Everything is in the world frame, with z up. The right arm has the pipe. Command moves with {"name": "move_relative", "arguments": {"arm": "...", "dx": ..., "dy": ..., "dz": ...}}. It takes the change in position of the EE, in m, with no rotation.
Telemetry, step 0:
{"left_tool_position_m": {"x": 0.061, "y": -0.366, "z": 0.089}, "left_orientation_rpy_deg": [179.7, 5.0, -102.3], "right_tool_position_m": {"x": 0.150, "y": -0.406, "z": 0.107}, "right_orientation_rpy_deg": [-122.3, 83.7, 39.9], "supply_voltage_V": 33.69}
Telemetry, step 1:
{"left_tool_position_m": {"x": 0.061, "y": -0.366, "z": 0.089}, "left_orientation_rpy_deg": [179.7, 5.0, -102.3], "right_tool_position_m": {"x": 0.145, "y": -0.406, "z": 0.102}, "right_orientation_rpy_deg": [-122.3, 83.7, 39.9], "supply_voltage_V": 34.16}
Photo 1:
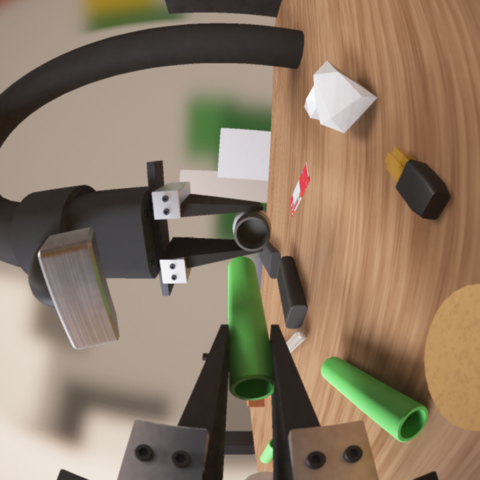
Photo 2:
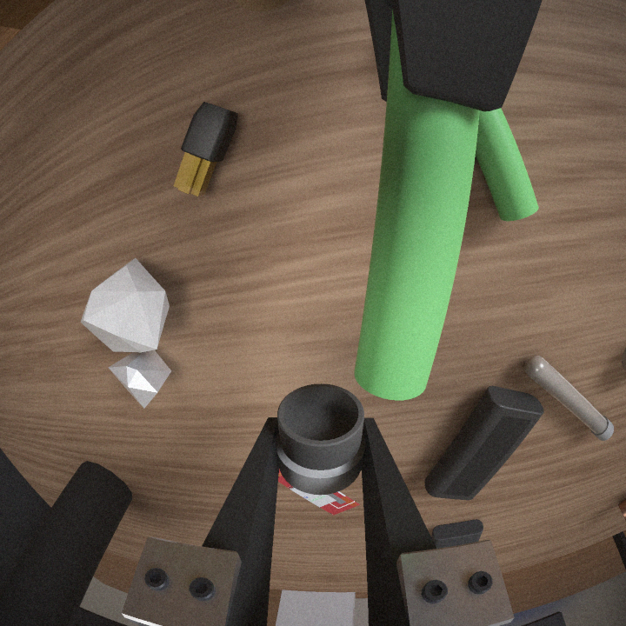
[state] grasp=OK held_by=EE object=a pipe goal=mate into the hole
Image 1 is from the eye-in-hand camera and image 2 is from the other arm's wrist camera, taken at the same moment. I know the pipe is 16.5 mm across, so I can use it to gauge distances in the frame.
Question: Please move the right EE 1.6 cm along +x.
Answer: {"name": "move_relative", "arguments": {"arm": "right", "dx": 0.016, "dy": 0.000, "dz": 0.000}}
